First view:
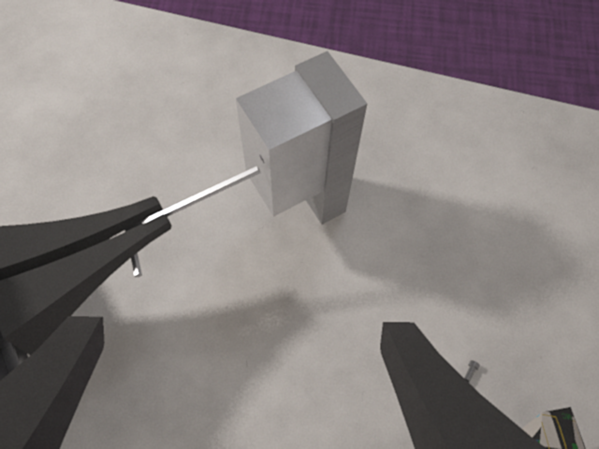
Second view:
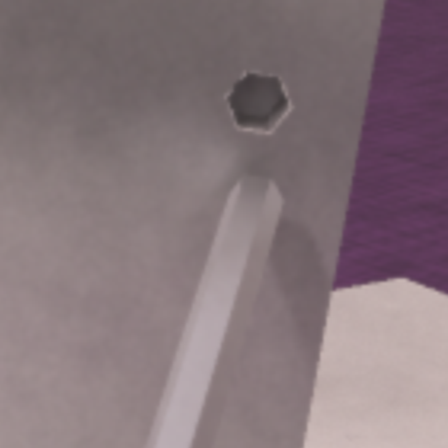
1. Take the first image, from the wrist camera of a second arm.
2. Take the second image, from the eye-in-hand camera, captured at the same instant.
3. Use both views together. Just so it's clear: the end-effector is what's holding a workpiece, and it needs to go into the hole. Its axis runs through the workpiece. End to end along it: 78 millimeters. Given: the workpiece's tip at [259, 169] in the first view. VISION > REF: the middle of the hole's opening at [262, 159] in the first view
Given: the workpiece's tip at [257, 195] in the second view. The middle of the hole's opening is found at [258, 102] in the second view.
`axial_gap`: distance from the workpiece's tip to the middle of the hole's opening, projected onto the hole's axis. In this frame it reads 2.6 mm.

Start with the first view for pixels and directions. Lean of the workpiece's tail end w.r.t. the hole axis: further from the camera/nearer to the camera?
Further

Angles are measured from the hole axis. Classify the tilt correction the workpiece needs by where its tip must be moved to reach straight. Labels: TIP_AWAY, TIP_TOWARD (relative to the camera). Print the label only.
TIP_AWAY

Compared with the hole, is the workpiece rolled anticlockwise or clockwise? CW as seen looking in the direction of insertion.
Anticlockwise

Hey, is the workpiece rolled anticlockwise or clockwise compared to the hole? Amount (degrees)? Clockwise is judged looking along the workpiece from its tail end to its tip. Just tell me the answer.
Anticlockwise, 6 degrees

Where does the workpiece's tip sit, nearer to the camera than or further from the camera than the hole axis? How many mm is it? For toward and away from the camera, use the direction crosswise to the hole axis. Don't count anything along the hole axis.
Further, 5.7 mm

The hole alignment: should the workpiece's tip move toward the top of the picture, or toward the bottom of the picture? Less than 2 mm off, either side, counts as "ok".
Up

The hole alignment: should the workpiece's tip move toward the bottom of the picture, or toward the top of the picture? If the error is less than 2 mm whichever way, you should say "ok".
Up

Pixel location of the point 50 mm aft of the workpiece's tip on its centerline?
[172, 210]

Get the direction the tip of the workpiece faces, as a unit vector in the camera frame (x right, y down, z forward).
[0.90, -0.41, -0.13]

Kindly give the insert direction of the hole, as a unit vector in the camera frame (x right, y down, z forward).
[0.87, -0.45, 0.21]

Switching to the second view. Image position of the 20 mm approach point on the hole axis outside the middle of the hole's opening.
[278, 163]

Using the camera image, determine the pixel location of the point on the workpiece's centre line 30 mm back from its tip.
[187, 419]

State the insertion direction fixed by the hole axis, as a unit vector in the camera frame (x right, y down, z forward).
[-0.07, -0.31, 0.95]

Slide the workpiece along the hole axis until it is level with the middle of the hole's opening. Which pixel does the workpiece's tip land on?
[254, 187]

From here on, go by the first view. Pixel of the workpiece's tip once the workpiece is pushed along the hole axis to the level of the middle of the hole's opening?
[263, 167]

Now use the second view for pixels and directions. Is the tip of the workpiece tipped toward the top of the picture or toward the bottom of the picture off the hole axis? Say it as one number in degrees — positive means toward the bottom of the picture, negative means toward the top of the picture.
-16

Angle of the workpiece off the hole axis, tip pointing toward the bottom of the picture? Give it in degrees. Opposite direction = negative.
-16
